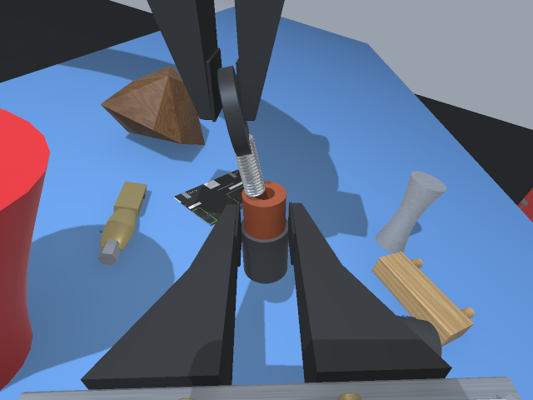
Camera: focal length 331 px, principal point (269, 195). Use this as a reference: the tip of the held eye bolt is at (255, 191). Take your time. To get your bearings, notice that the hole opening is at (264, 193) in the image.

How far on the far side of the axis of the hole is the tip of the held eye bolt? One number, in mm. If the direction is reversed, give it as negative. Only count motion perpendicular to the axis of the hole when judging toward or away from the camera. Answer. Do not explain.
-1.9

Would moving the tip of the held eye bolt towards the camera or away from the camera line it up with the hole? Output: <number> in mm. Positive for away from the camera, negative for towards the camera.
1.9

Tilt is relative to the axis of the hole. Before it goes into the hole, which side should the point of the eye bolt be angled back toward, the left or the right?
It should be angled back toward the left.

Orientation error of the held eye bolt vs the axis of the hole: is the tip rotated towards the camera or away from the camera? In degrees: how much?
1° towards
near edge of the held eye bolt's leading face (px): (255, 196)
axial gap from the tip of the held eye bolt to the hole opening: 2.5 mm
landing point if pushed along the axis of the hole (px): (255, 196)
